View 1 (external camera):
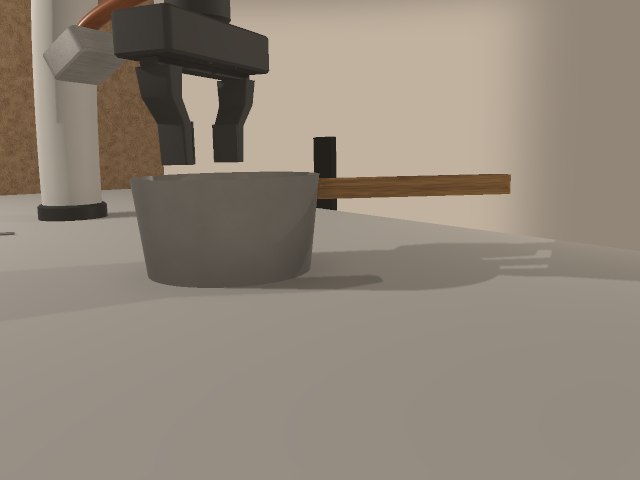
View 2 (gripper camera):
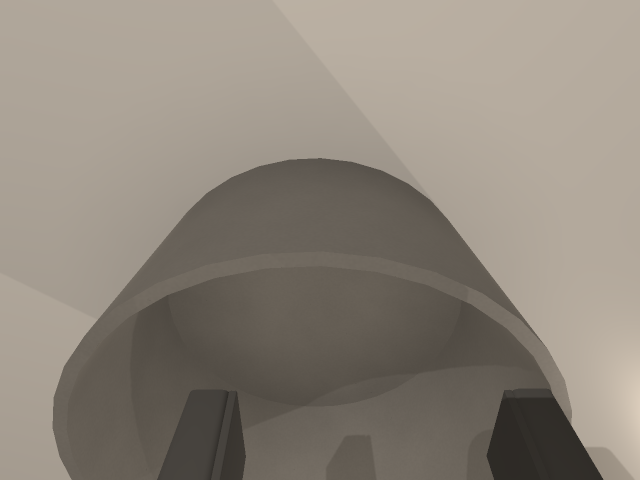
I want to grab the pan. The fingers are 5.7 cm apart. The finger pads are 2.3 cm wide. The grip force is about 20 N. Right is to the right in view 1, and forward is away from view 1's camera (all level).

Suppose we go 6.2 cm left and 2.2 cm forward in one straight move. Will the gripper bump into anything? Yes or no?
No
